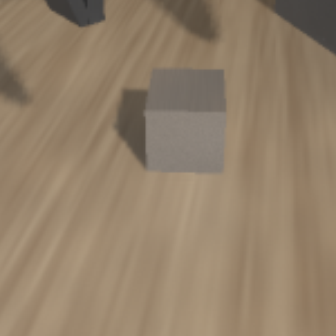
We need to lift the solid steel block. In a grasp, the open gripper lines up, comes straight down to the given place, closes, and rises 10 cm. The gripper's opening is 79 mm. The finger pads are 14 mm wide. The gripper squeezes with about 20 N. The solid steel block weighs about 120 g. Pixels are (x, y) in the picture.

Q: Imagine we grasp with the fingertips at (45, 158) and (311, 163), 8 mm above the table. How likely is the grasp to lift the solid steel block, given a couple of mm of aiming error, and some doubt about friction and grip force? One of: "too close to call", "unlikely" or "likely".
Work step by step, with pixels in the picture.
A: Way in: clear.
The fingers overlap it by 14 mm from their tips.
Width at the pads: 23 mm
Once gripped, the pads press on it head-on.
Weight: about 120 g
Center of mass: (186, 119), 14 mm horizontally from the middle of where it's gripped
The pads can hold that.
Answer: likely
